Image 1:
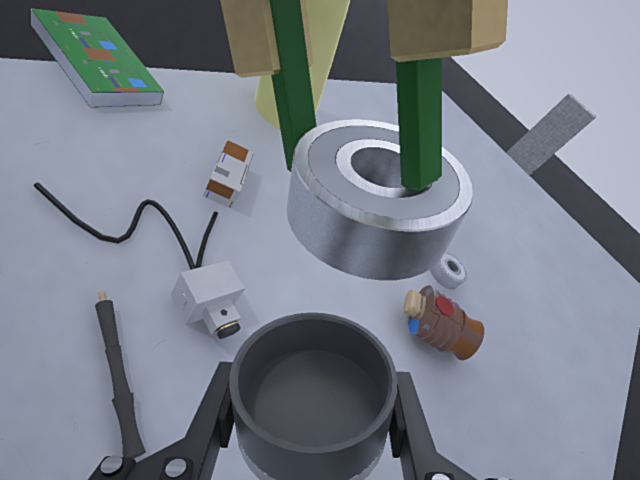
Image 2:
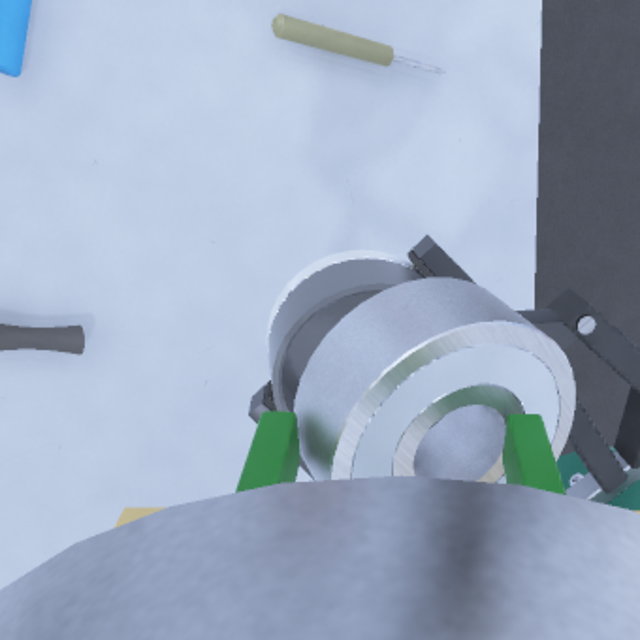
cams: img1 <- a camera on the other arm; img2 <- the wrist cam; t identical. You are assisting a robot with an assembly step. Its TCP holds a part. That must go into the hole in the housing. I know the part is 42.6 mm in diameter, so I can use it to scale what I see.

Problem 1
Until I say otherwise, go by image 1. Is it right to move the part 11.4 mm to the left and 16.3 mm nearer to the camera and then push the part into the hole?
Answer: Not yet. Swing the part's back end 8° to the left and 11° further from the camera, pivoting on its leading end. Then make that move, and guide it straight in.
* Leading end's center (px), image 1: (367,216)
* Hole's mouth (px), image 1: (313,370)
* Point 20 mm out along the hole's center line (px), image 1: (315,320)
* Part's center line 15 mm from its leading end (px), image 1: (383,169)
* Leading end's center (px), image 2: (415,397)
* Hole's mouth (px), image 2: (375,381)
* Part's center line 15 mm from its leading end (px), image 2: (458,447)
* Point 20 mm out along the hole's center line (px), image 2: (392,425)
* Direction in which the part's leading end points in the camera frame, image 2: [-0.44, -0.54, 0.71]
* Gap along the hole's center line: 43.0 mm
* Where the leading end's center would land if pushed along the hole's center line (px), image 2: (370,301)
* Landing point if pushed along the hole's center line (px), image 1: (354,332)
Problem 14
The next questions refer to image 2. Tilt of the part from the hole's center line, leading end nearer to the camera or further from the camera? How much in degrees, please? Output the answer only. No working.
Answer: Nearer, 8°
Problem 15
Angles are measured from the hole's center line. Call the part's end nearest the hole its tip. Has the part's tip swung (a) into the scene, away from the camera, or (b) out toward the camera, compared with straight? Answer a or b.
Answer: b
